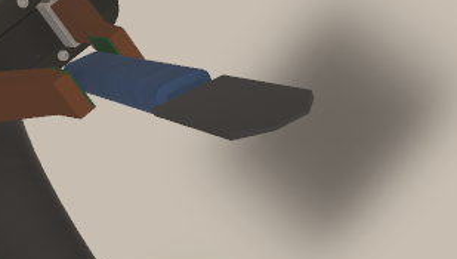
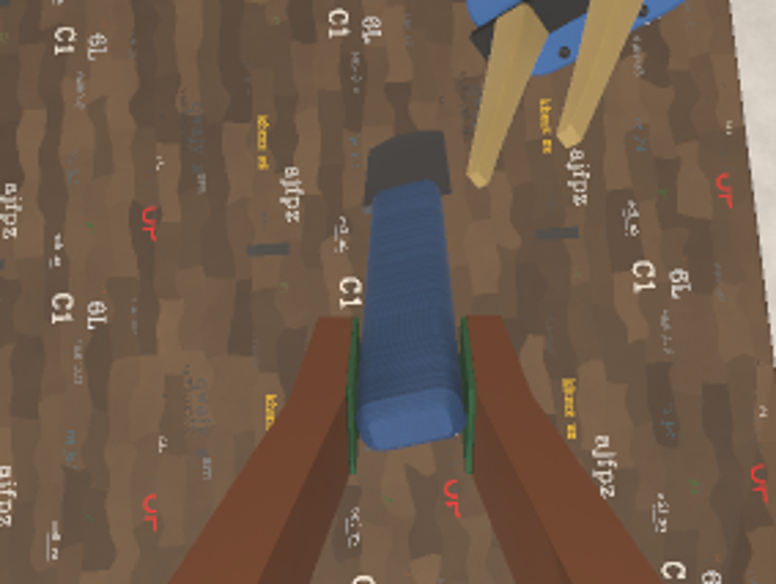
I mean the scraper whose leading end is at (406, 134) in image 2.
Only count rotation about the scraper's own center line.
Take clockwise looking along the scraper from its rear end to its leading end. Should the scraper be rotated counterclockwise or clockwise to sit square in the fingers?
clockwise

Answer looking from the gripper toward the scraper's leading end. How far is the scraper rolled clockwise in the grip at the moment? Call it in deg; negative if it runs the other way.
-14
